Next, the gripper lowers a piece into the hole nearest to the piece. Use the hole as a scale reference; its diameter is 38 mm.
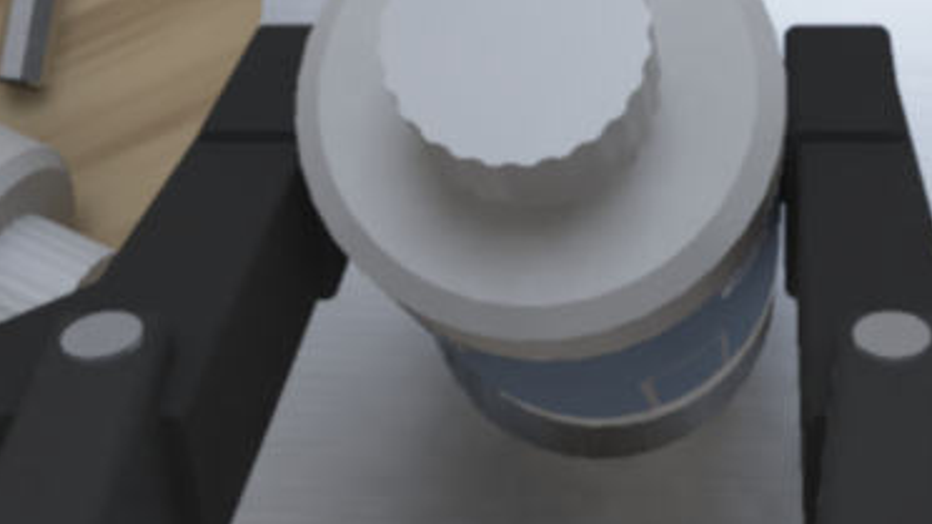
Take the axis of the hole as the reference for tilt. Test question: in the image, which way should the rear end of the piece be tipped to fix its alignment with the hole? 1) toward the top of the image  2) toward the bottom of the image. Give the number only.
2
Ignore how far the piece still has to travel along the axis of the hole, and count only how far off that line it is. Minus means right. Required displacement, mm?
2.2 mm
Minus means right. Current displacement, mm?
-2.2 mm
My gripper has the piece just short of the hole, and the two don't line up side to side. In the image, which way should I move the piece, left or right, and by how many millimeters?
Left, 2.2 mm
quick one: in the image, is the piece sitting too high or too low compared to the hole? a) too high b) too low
a
